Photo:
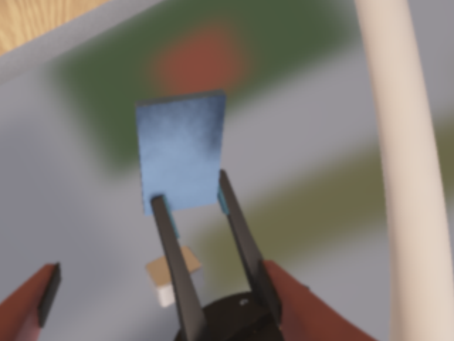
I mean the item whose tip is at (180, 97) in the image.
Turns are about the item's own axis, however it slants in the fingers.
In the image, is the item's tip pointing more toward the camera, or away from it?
toward

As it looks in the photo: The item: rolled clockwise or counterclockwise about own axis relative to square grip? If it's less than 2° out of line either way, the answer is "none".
clockwise

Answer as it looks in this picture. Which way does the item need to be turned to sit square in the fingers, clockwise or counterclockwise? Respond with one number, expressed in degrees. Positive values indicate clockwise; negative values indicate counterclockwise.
-17

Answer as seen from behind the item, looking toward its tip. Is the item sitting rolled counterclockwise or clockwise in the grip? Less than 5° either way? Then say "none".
counterclockwise
